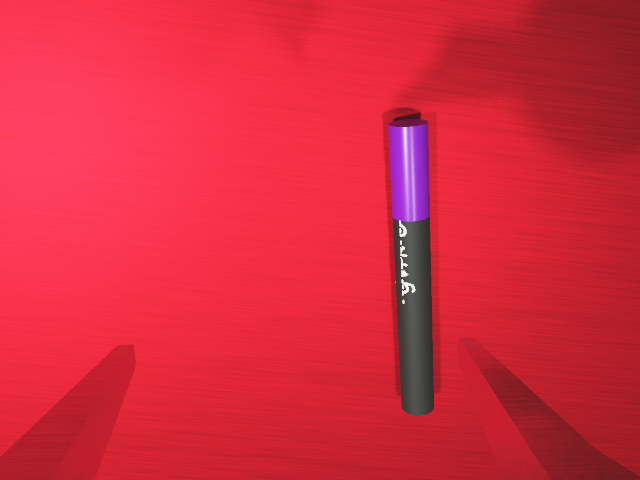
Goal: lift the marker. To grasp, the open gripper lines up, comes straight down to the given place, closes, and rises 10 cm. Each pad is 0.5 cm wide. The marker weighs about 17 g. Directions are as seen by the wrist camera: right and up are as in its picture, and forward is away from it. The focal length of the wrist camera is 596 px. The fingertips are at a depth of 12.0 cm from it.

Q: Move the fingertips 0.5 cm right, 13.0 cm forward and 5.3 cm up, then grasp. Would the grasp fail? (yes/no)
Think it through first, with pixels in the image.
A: Open fingertips: (243, 167) and (397, 166)
Their height above the table: 0.7 cm
Way in: a finger hits the marker at (405, 166).
Answer: yes

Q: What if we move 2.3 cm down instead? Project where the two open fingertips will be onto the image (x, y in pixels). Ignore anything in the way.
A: (134, 470) and (457, 461)

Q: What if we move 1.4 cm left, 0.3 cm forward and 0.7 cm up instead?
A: (71, 316) and (388, 310)

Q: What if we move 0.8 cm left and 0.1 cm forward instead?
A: (97, 353) and (418, 346)

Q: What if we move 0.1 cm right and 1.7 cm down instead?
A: (137, 440) and (460, 431)

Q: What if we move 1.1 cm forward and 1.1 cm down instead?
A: (152, 396) and (447, 389)

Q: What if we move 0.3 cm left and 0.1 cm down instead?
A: (118, 357) and (441, 350)

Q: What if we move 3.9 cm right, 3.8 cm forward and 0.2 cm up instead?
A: (329, 319) and (571, 314)
